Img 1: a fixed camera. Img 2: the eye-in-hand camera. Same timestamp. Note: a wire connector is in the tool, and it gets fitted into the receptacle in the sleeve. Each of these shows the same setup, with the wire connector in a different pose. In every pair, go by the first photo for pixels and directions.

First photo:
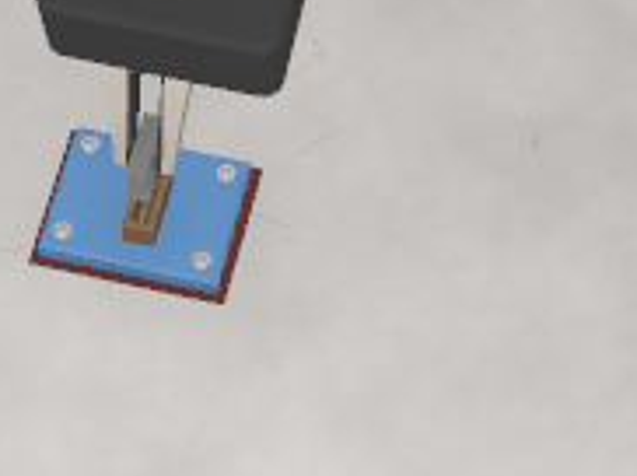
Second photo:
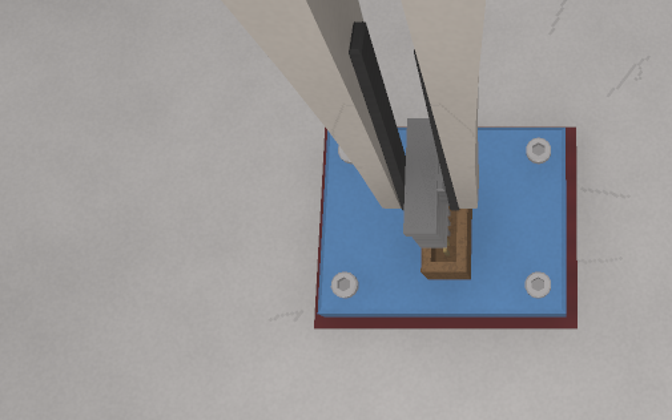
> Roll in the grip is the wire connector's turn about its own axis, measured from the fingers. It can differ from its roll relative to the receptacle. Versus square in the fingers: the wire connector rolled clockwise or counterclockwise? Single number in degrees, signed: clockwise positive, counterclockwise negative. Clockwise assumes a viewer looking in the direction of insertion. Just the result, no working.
0
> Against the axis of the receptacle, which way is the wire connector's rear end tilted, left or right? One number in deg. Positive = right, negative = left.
0
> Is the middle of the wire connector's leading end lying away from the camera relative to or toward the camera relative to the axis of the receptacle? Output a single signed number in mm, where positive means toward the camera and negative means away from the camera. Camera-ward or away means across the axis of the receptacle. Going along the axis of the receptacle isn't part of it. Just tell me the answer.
0.0

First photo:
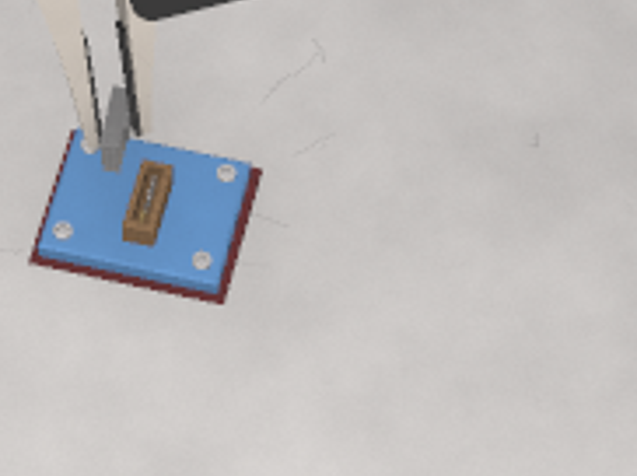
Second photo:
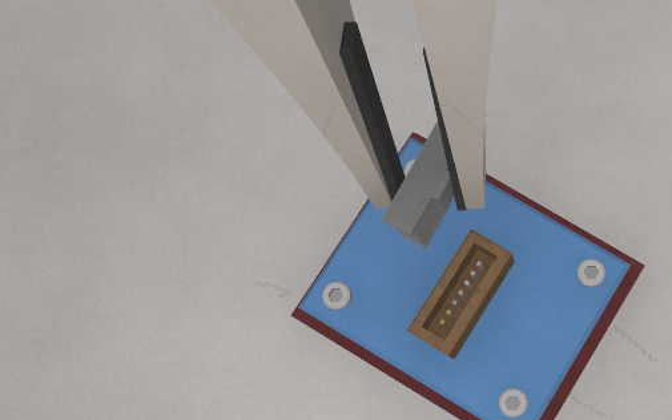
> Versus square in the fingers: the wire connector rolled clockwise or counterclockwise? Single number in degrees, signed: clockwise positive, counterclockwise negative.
27
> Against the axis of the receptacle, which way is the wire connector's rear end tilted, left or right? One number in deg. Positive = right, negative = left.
0
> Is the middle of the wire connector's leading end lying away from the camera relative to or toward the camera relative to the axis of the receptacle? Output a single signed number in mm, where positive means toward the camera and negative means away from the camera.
-14.4
